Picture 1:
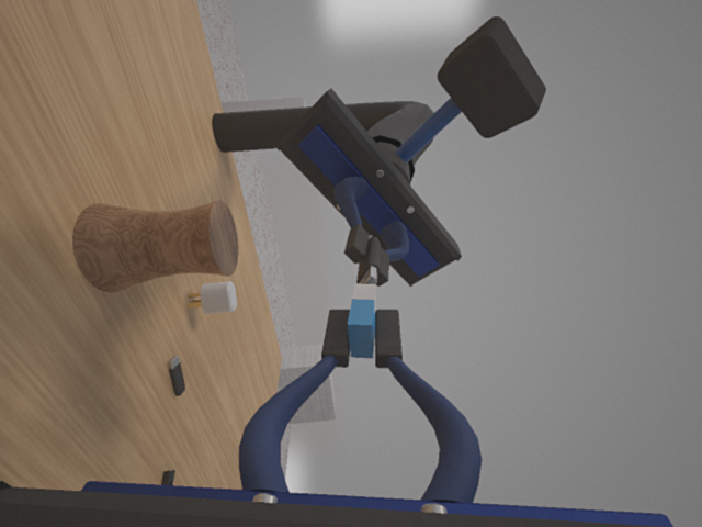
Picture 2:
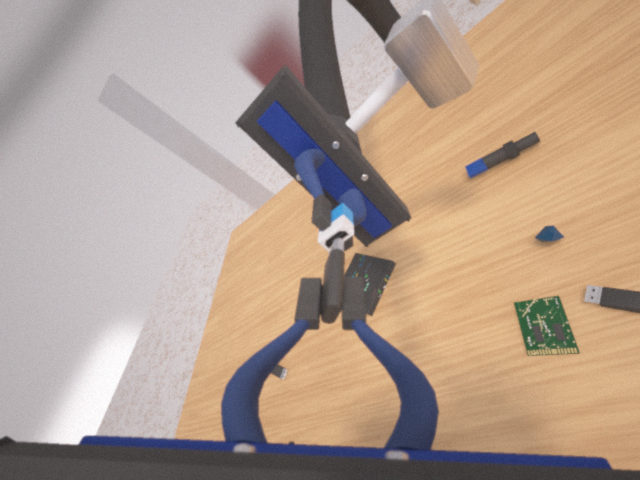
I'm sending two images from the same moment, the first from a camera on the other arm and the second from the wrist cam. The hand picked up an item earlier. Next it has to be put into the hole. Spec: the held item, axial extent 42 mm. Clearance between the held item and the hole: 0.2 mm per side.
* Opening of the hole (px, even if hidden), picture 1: (366, 300)
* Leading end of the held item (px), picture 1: (367, 288)
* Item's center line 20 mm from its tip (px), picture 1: (368, 266)
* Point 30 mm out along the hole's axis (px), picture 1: (370, 261)
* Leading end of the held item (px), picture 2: (335, 247)
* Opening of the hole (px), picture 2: (335, 238)
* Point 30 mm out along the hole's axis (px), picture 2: (334, 276)
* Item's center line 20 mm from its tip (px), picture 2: (333, 275)
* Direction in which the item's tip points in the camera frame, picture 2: [0.08, -0.64, 0.76]
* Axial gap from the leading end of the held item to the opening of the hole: 7.9 mm
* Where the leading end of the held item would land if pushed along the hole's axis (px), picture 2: (335, 238)
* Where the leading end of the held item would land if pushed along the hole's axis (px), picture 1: (365, 300)

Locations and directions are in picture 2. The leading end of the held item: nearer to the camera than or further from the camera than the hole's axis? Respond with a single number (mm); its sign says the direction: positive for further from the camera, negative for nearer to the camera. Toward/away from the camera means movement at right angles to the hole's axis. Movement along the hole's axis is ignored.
0.0

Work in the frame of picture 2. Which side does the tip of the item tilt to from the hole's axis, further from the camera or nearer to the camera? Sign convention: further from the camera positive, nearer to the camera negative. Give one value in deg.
-4

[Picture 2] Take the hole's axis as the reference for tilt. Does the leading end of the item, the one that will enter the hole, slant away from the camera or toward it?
toward

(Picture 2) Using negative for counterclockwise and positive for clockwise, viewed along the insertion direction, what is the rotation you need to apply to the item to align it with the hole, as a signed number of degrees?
+31°

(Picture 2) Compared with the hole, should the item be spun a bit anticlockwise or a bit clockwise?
clockwise
